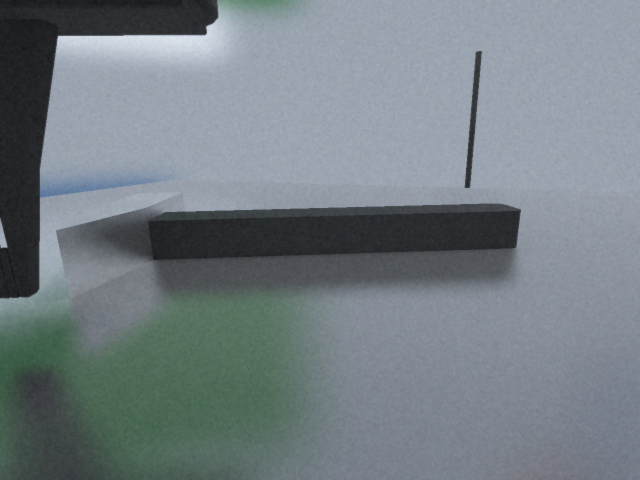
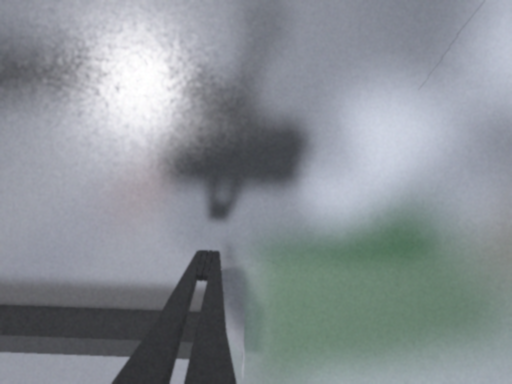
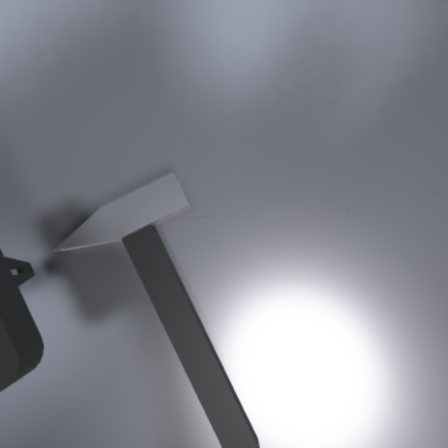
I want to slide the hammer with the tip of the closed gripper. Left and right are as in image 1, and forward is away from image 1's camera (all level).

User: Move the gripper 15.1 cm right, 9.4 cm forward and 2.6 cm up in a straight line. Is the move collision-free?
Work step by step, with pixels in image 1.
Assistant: Path of the gripper's tip: (16, 295) to (430, 173)
Height above the table: 1.3 cm to 4.0 cm
Nothing is in the way.
Answer: Yes.
